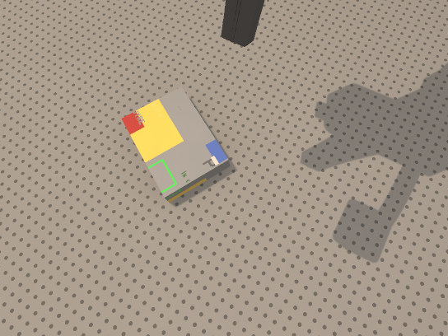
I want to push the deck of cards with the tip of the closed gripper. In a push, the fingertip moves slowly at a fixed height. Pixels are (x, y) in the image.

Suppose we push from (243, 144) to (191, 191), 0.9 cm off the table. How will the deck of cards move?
It slides, and turns clockwise by about 40° (seen from above).
